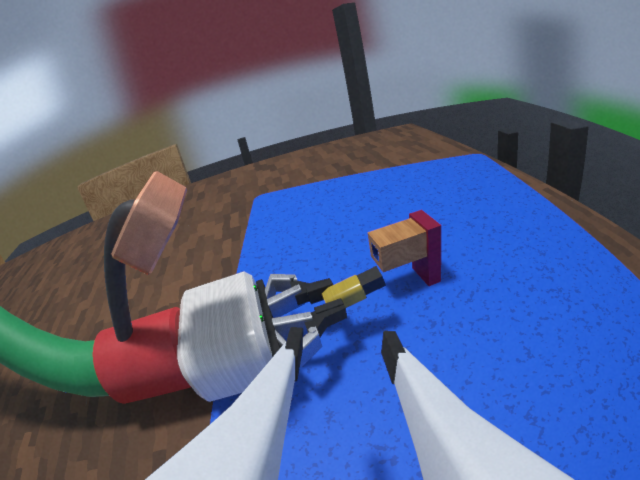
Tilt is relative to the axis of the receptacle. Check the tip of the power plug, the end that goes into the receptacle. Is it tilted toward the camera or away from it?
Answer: Toward the camera
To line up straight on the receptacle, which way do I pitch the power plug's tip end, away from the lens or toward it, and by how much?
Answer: Away from the lens, 11°
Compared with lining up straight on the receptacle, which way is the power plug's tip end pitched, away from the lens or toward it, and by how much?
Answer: Toward the lens, 11°
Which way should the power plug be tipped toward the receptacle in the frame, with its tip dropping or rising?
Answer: dropping
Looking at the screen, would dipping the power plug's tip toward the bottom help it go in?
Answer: Yes
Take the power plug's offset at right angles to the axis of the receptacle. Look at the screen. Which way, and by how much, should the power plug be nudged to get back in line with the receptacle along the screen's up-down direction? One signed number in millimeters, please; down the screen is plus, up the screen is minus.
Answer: -19.3 mm
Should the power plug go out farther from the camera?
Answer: Yes
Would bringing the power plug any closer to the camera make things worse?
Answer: Yes
